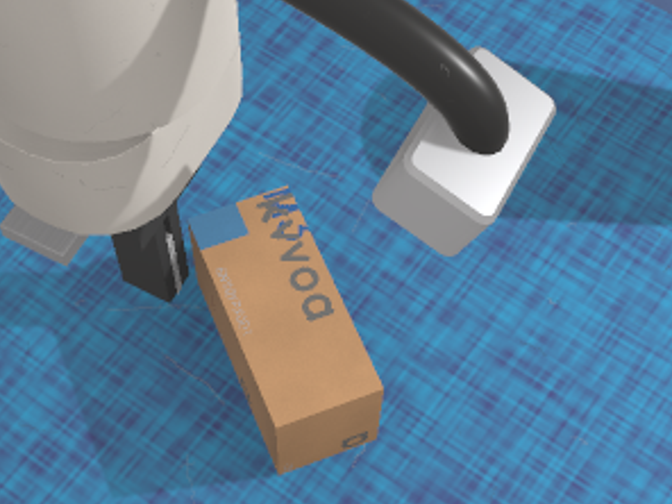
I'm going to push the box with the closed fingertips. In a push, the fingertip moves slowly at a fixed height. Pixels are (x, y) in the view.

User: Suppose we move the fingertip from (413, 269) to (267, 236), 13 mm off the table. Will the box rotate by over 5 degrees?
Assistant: Yes.
